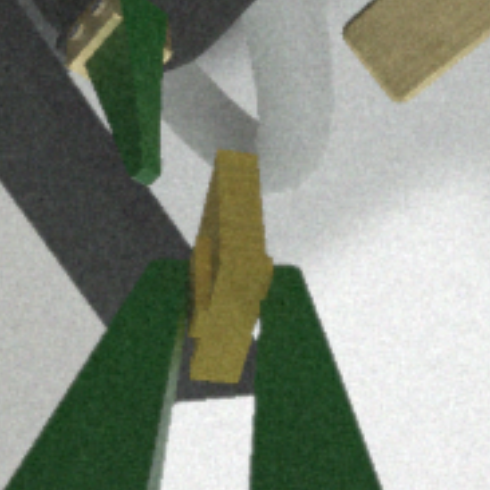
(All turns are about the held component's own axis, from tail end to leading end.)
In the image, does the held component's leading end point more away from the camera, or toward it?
Away
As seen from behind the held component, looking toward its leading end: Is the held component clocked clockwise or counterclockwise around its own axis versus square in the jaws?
Clockwise
